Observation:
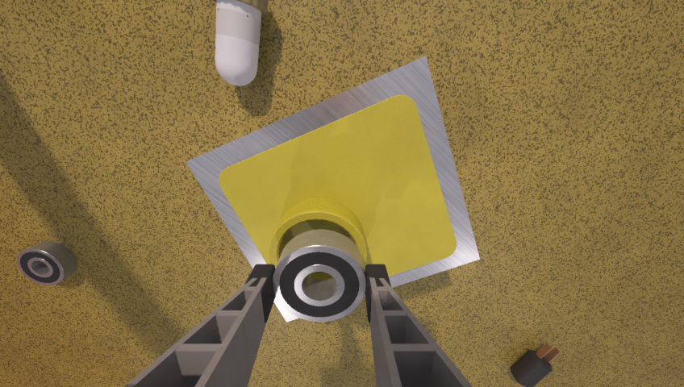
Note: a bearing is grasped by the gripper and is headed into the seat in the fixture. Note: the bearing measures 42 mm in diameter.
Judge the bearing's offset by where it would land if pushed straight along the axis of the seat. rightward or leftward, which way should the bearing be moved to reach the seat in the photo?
leftward

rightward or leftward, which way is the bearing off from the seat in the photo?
rightward

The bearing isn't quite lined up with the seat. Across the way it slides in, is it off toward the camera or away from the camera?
toward
